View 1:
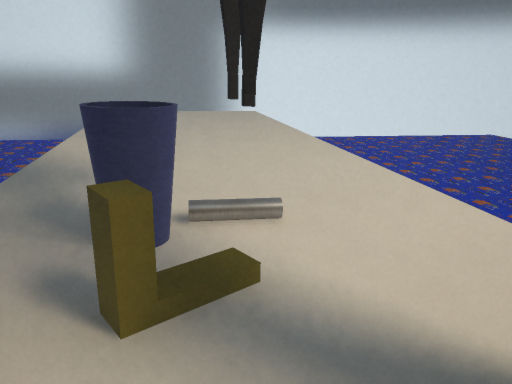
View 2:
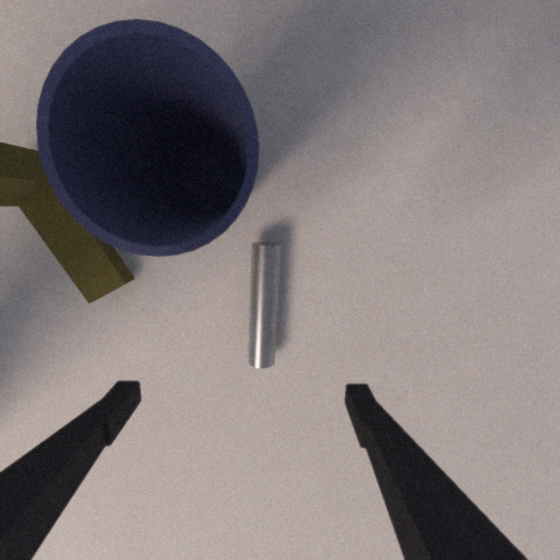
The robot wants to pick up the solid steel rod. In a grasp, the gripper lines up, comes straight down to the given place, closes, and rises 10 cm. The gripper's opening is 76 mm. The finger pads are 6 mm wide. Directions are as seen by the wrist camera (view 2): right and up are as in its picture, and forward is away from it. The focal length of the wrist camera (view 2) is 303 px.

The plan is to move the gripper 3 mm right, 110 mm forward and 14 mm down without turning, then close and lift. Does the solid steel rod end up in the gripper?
Yes

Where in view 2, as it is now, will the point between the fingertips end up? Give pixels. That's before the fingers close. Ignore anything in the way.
[265, 356]

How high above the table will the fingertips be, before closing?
2 mm

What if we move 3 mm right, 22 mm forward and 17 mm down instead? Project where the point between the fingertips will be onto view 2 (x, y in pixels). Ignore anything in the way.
[257, 411]

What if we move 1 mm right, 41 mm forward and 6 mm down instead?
[255, 374]
